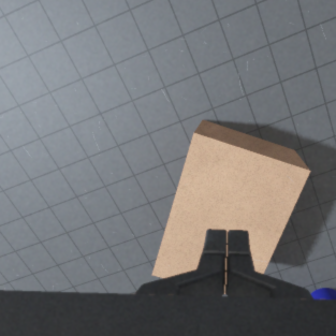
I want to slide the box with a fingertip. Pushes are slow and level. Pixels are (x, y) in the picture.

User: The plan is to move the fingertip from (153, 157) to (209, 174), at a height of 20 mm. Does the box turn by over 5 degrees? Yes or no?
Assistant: Yes
